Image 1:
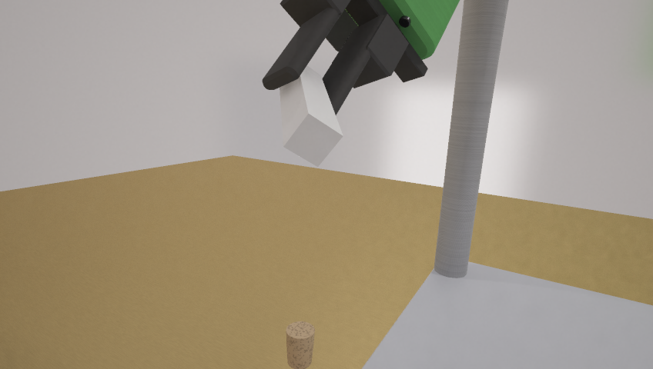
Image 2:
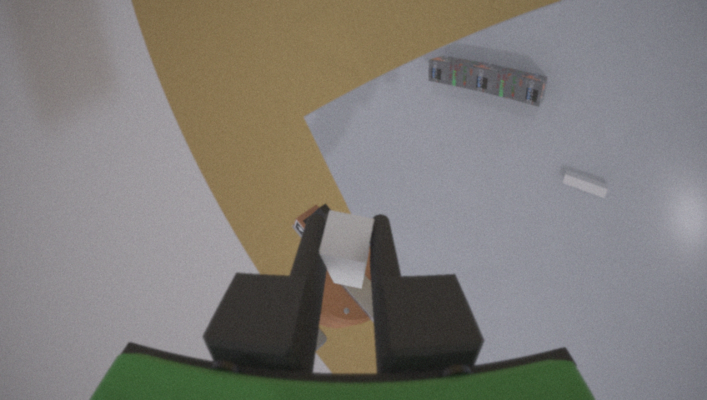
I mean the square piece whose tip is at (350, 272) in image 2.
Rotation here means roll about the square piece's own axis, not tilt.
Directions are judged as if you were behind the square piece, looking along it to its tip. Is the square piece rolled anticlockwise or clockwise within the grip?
Clockwise
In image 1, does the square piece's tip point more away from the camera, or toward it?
Toward
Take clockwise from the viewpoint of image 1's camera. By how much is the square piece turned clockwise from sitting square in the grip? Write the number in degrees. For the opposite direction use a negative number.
-12
